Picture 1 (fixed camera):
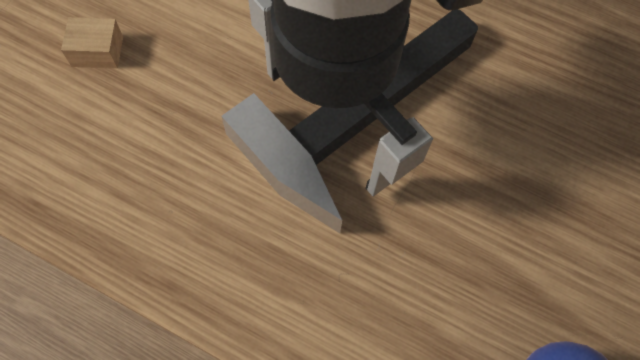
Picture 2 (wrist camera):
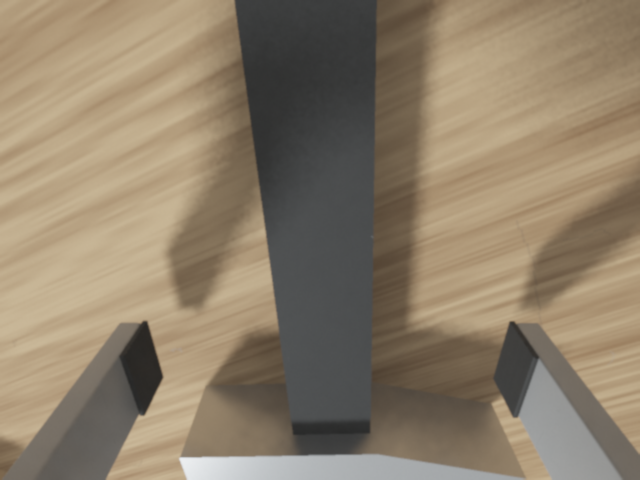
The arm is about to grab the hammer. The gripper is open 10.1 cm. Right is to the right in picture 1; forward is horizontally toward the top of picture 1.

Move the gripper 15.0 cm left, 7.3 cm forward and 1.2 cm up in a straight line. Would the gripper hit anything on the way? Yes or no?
Yes
